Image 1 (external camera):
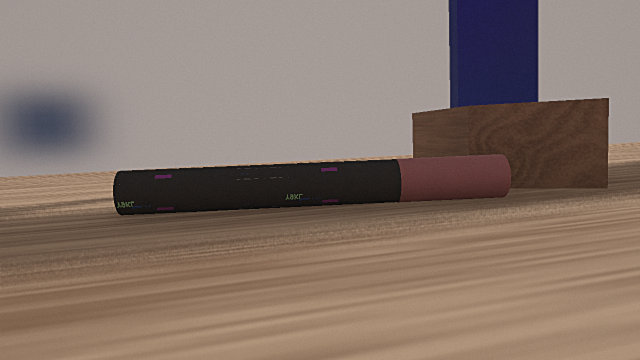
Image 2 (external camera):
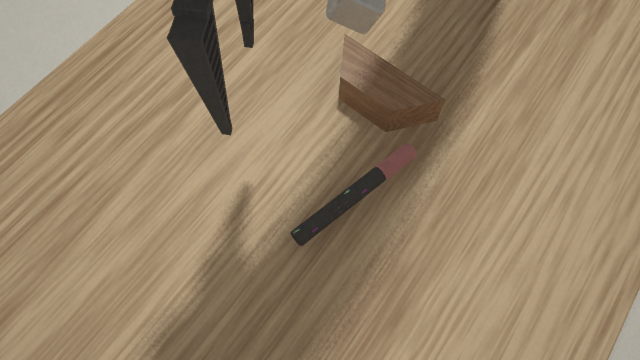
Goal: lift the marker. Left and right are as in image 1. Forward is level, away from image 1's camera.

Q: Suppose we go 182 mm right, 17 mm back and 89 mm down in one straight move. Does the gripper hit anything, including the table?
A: No
